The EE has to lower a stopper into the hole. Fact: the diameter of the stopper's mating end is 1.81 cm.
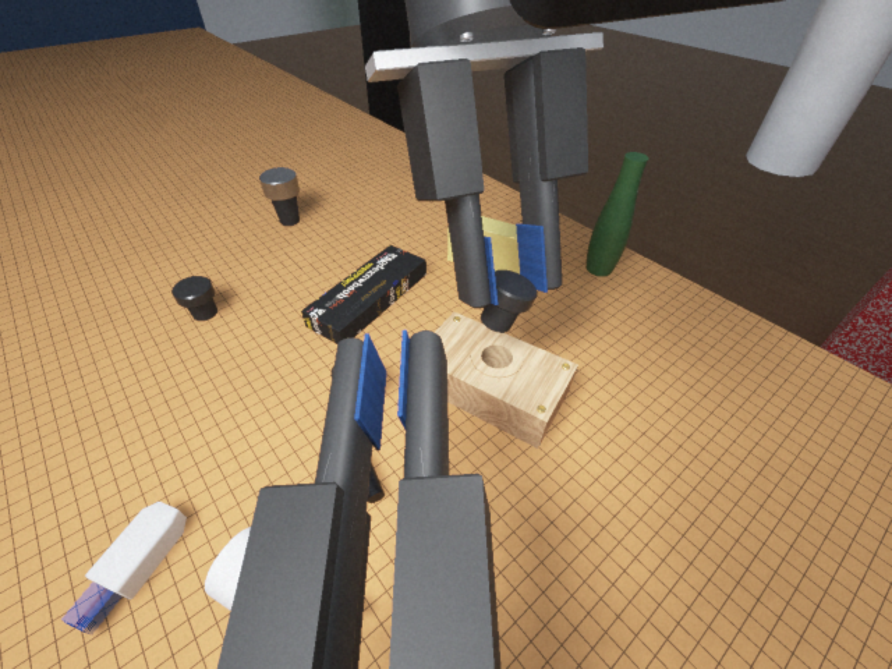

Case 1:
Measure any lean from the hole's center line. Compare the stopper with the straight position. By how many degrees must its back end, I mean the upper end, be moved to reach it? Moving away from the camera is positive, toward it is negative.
-9.4°
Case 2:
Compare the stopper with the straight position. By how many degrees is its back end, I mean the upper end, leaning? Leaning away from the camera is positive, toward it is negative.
+9.4°
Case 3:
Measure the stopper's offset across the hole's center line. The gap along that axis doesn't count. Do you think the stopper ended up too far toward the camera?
Yes
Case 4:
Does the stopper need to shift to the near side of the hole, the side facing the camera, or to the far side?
far
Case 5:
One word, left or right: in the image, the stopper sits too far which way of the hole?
left
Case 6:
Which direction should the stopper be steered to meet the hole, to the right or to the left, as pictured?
It should be steered to the right.
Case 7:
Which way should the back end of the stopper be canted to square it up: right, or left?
It should be canted left.
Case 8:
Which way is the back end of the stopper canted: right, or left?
It's canted right.
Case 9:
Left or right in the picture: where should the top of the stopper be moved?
Left
